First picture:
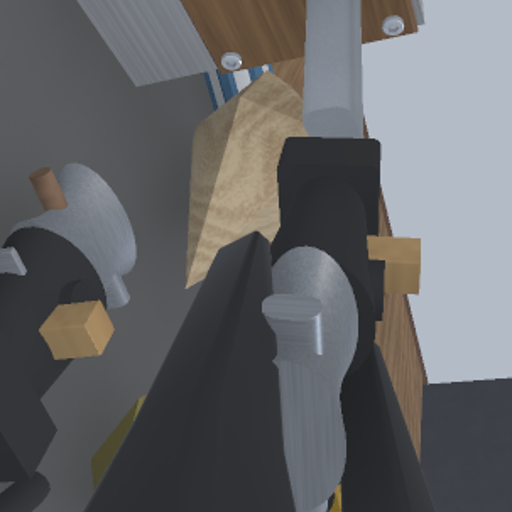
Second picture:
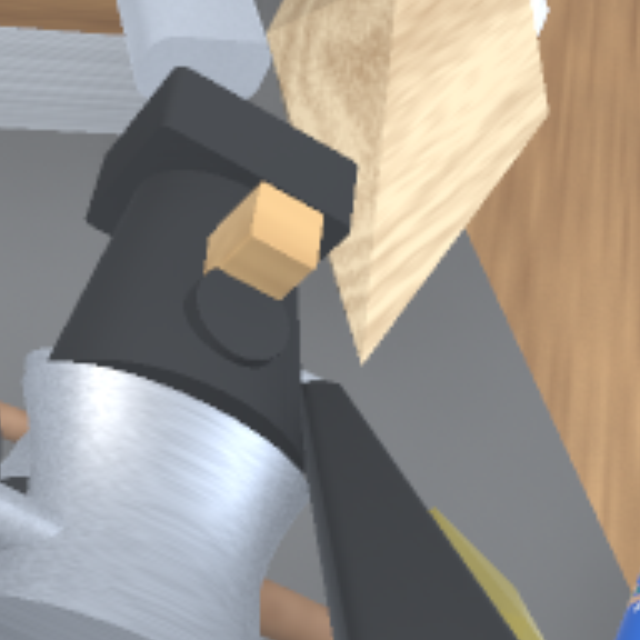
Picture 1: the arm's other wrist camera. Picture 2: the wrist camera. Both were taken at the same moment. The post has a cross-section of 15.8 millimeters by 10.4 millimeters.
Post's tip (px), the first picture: [333, 133]
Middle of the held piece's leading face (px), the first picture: [333, 189]
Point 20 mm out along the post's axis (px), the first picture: [333, 212]
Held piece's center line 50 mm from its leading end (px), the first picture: [300, 377]
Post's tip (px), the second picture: [203, 71]
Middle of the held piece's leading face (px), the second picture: [228, 161]
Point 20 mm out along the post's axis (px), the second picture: [238, 199]
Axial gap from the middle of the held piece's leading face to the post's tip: 14 mm
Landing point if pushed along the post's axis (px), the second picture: [203, 71]
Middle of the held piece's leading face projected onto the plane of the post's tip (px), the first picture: [333, 133]
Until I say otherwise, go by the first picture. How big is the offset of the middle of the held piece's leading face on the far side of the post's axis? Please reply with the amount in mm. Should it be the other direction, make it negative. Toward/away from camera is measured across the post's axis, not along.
0
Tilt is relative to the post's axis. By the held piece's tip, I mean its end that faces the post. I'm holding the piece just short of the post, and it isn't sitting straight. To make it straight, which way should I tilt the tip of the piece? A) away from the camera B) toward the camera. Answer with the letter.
B
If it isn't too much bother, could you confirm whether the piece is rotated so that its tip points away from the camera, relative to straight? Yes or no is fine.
Yes
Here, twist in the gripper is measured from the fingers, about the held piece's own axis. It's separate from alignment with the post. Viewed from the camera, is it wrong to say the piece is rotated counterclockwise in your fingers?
Yes
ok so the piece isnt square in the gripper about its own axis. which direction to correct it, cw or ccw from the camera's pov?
ccw
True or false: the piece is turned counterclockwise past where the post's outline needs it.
False
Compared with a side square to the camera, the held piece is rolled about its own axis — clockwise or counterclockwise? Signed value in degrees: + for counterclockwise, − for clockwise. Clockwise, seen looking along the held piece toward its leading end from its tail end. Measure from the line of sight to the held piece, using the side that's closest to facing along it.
+9
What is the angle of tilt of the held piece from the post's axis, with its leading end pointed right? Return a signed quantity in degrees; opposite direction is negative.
+5
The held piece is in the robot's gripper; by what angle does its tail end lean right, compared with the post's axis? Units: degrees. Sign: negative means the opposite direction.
-5
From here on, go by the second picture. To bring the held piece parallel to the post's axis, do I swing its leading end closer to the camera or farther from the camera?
Closer
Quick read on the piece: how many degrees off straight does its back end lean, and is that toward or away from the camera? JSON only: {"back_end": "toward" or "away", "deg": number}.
{"back_end": "toward", "deg": 11}
